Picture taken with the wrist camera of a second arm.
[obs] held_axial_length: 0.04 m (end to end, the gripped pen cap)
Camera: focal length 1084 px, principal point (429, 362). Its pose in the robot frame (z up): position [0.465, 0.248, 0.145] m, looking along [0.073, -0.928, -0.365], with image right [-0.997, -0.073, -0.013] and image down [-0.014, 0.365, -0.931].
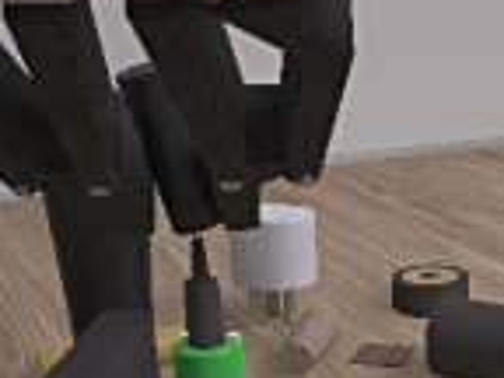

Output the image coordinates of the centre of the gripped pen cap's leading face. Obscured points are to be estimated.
(200, 223)
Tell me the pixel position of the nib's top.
(196, 237)
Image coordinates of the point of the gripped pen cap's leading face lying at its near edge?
(202, 232)
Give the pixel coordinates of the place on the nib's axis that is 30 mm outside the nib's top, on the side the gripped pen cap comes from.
(185, 115)
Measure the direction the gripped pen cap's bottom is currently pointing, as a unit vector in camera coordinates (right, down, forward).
[0.23, 0.85, 0.48]
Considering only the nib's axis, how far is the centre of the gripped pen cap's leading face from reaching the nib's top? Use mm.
3.3 mm
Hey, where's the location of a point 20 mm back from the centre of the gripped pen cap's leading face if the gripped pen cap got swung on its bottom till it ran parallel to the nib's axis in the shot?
(193, 142)
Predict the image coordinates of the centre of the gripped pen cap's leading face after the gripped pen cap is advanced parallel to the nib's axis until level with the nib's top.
(201, 236)
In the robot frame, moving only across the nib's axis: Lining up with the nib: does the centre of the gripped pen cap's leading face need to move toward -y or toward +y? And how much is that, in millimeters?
Hard to tell from this view: somewhere between 6.0 mm -y and 4.0 mm +y. A closer look or another angle would help.
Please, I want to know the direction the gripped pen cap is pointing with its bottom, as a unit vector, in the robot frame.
[-0.21, -0.15, -0.97]
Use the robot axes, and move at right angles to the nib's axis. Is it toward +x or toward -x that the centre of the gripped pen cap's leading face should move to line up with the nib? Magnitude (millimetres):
1.0 mm +x
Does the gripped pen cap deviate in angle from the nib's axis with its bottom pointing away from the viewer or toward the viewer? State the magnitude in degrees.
5° away
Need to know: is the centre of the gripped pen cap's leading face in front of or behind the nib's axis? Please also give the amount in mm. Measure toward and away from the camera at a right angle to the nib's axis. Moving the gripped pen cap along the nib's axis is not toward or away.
Unclear from this view: probably between 2.0 mm in front and 13.0 mm behind. I'd look again from closer, or from another side.
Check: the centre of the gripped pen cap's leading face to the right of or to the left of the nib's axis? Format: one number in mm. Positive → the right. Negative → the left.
1.2
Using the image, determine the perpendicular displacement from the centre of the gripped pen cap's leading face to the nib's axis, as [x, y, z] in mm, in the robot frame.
[1.0, 1.0, 0.0]
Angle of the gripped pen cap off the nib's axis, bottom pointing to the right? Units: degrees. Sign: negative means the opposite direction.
14
